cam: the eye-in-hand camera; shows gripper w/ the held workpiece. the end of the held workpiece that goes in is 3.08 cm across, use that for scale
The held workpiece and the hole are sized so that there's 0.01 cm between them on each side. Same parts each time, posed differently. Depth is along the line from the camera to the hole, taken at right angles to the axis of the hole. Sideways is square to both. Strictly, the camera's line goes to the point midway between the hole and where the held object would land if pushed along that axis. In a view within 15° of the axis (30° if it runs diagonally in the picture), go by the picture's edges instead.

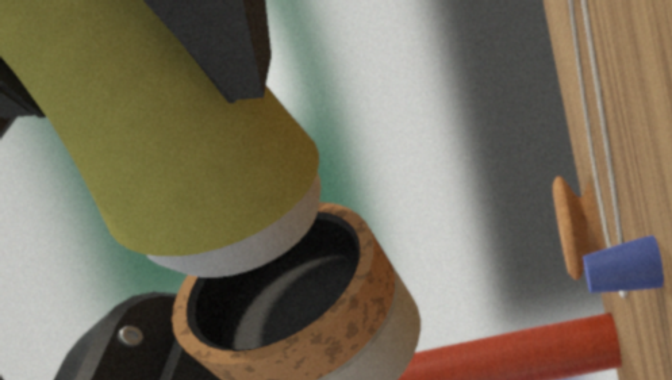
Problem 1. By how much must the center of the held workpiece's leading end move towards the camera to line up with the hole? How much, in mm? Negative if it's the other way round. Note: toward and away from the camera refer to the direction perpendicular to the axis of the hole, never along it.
7
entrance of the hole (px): x=273, y=275
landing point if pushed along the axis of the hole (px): x=268, y=251

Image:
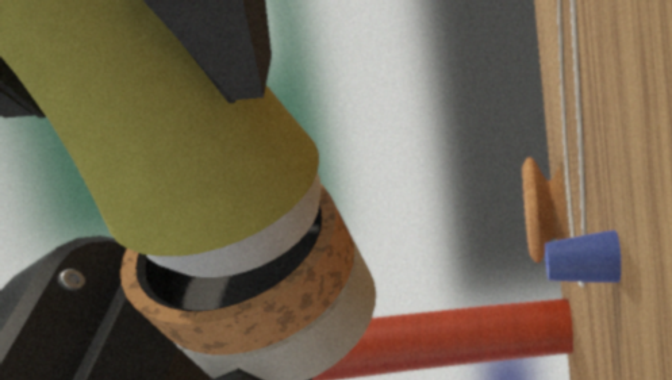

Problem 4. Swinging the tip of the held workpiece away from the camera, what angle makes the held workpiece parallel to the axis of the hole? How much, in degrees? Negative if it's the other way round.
2
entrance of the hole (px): x=230, y=237
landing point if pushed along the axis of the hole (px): x=249, y=231

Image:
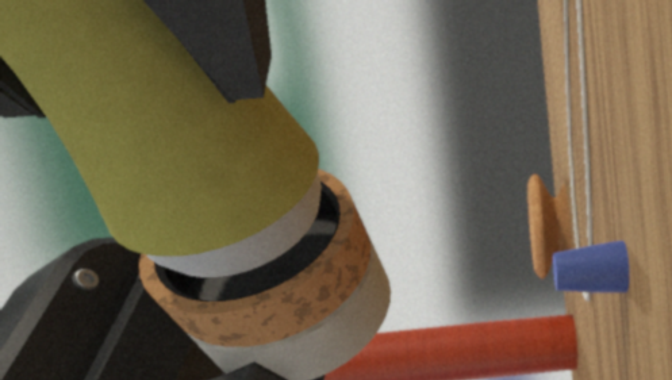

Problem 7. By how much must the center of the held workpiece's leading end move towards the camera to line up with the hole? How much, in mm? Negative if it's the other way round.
0

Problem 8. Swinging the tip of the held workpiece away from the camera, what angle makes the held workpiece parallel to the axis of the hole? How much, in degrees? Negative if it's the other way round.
0
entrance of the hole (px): x=249, y=231
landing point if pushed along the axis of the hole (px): x=249, y=231

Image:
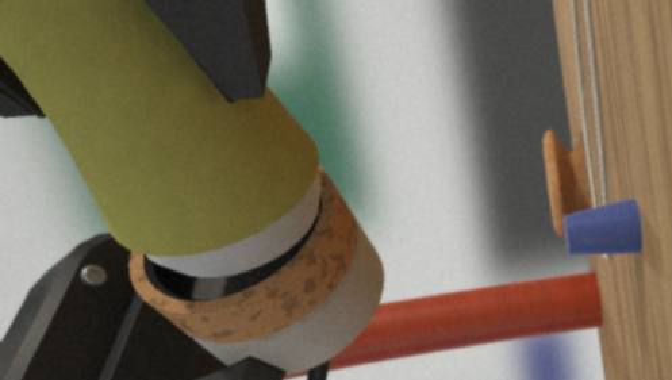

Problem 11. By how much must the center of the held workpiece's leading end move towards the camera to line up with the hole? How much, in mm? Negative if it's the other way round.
-2

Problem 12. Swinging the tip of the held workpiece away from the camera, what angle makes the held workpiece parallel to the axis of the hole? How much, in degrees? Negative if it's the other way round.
0
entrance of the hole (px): x=233, y=225
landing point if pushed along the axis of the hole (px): x=246, y=225

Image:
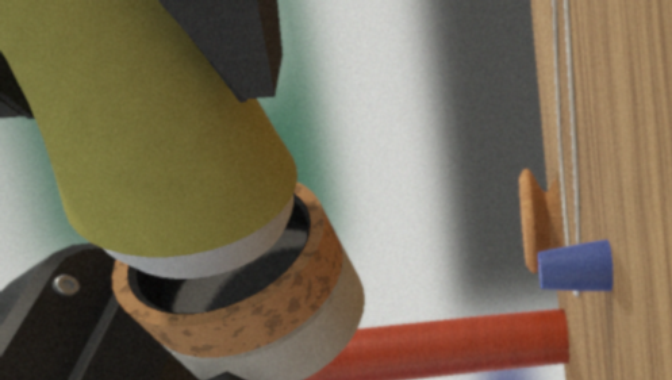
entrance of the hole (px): x=220, y=243
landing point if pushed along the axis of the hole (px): x=221, y=243

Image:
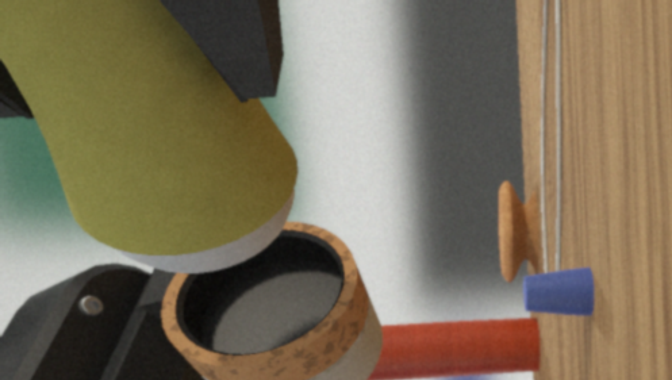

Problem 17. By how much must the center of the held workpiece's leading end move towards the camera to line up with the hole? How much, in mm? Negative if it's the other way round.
2

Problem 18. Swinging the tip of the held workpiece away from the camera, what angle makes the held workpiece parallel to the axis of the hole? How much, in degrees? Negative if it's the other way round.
-5
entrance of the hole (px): x=261, y=287
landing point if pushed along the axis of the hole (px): x=253, y=284

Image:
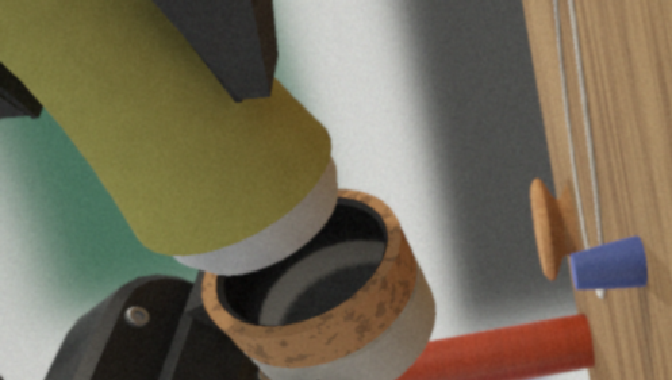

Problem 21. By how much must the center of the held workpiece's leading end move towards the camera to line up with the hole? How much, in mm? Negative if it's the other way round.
2
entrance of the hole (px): x=302, y=256
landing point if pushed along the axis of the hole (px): x=292, y=254

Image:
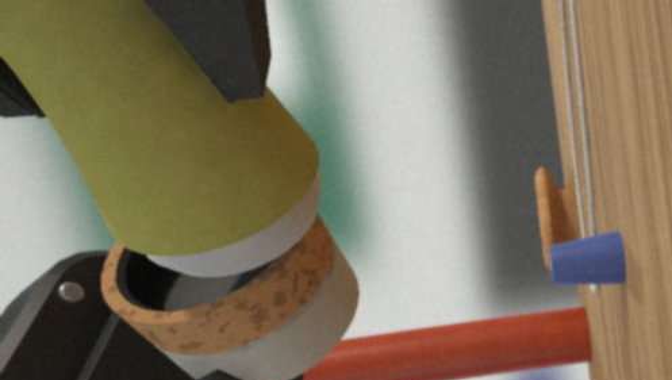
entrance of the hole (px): x=207, y=239
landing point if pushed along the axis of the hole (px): x=250, y=231
